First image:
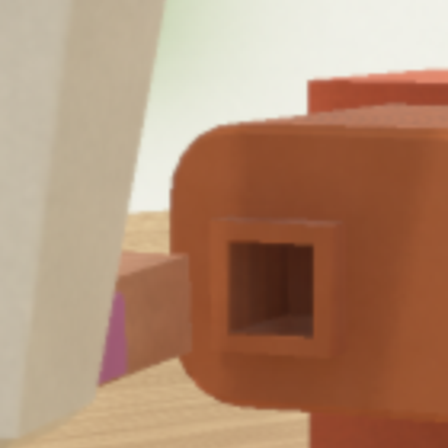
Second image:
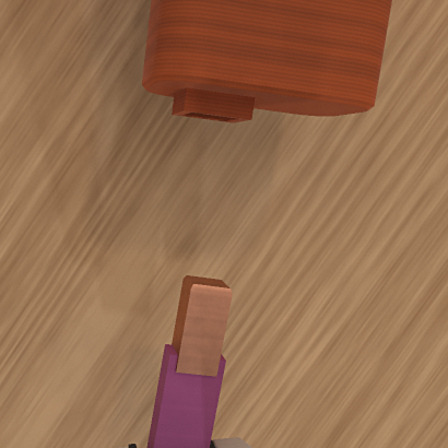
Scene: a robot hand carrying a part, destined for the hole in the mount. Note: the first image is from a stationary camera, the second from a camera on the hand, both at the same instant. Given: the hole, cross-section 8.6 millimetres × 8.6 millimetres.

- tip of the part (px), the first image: [152, 298]
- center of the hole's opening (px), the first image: [270, 289]
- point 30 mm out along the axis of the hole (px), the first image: [118, 330]
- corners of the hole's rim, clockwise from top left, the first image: [227, 240], [312, 245], [313, 337], [228, 332]
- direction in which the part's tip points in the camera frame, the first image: [0.36, -0.23, 0.90]
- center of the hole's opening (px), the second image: [210, 117]
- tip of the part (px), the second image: [208, 281]
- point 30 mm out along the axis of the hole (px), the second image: [189, 277]
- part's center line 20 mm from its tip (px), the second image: [189, 381]
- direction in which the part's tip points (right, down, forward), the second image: [0.16, -0.97, -0.20]
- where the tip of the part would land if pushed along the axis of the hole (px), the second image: [229, 118]
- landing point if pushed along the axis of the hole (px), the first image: [300, 261]
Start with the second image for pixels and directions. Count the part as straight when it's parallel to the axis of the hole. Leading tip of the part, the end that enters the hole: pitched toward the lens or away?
Toward the lens
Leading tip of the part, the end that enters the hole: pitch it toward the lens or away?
Away
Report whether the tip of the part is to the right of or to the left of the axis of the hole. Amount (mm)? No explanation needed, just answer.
3.6 mm right
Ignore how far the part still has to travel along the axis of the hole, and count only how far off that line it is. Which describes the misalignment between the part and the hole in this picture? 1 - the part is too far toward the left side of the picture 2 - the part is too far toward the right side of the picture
2
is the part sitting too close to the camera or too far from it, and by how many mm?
too close to the camera, 2.0 mm
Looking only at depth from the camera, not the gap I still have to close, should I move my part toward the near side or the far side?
Toward the far side.
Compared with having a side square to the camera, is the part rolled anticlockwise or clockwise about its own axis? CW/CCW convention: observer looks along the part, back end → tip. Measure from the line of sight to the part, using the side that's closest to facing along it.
clockwise
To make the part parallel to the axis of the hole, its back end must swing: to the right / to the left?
right
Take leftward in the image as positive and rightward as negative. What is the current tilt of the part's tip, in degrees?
-3°
